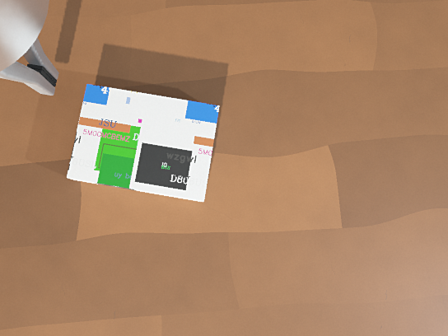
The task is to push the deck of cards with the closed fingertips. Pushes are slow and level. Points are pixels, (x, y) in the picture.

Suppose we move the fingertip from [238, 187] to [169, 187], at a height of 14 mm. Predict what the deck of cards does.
It slides, and turns clockwise by about 15° (seen from above).
